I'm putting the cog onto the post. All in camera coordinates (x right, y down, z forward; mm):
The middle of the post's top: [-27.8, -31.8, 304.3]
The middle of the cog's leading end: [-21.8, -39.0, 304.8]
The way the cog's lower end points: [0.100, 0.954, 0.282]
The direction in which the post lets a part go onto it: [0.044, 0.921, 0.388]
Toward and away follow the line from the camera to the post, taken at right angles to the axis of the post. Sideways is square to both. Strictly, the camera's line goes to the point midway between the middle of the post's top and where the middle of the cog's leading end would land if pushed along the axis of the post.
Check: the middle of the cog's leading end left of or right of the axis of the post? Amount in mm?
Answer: 7 mm right

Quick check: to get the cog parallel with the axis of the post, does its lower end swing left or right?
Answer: Left

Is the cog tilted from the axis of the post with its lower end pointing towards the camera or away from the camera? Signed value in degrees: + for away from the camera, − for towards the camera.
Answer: -7

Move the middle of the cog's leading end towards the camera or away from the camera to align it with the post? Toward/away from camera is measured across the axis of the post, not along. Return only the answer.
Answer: Towards
